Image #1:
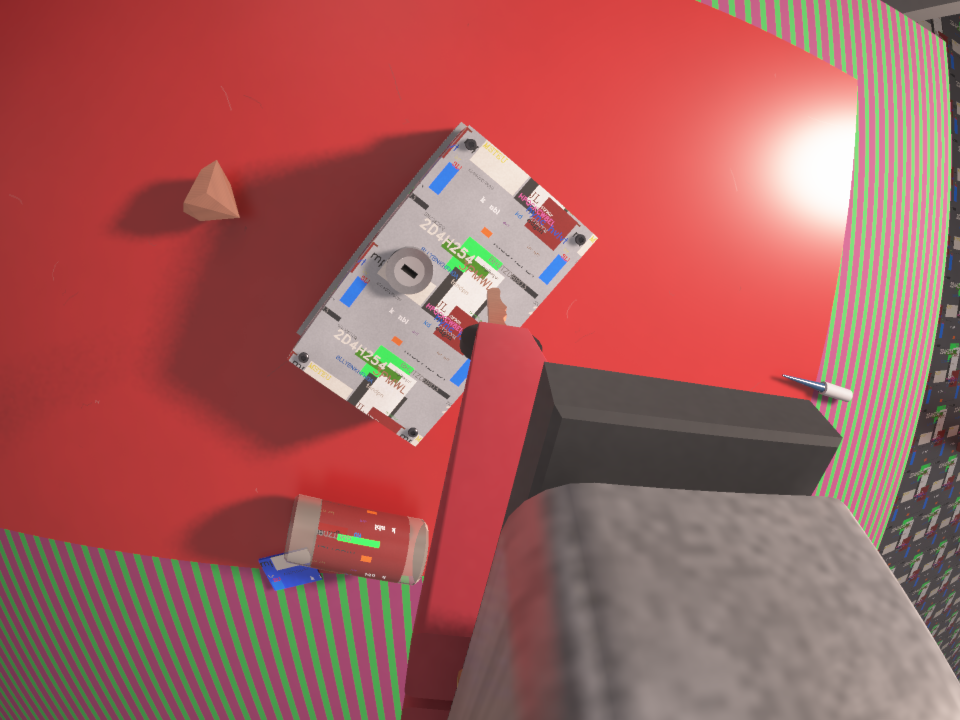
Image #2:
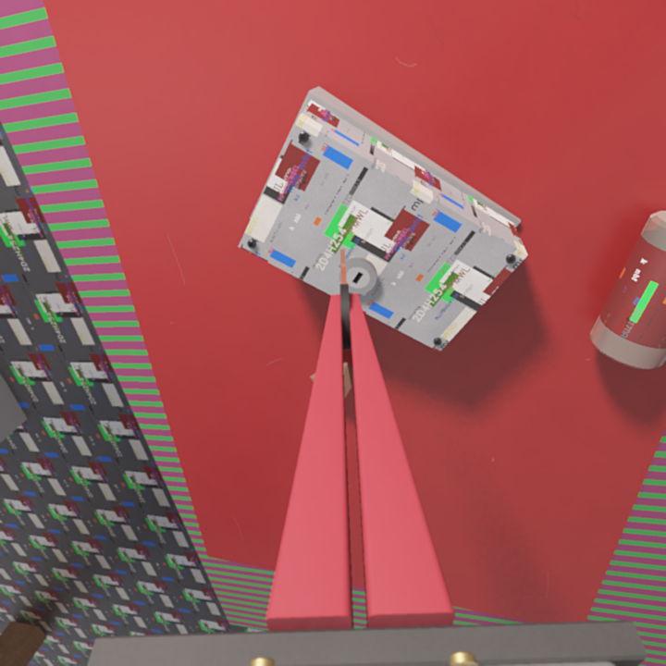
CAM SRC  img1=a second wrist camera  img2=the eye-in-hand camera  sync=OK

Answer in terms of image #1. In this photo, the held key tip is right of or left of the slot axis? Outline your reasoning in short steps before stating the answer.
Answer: Tip at (495, 290), slot at (409, 271)
Gap along the axis ≈ 30.1 mm
Pushed straight in, it lands at (485, 271)
Its miss has a component of 76.1 px right
Scale that way ≈ 2.53 px/mm
Offset = 76.1 / 2.53 = 30.1 mm
Answer: right

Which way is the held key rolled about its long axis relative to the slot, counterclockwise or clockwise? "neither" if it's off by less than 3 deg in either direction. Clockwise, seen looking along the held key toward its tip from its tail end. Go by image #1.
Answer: counterclockwise

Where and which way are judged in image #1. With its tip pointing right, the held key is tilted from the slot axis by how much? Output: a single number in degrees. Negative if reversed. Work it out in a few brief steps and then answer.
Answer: Tip at (495, 290)
20 mm back along its center line: (497, 312)
If it were straight, that would be at (504, 306)
The difference has a component of 6.3 px left
At about 3.19 px/mm, that's 6.3 / 3.19 = 2.0 mm
Its tail end leans asin(2.0 / 20) = 6° that way, so its tip points right
Answer: +6

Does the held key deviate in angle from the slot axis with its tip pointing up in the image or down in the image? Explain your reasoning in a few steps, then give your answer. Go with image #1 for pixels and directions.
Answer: Tip at (495, 290)
20 mm back along its center line: (497, 312)
If it were straight, that would be at (504, 306)
The difference has a component of 6.3 px down in the image
At about 3.09 px/mm, that's 6.3 / 3.09 = 2.0 mm
Its tail end leans asin(2.0 / 20) = 6° that way, so its tip points up in the image
Answer: up
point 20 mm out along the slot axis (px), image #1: (408, 283)
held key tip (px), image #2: (342, 250)
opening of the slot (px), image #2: (357, 277)
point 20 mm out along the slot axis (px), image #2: (354, 299)
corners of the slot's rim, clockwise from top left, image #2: (358, 271), (363, 274), (356, 284), (351, 281)
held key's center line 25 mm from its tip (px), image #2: (344, 285)
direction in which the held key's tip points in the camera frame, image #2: [-0.01, -0.65, 0.76]
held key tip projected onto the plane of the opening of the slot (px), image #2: (348, 221)
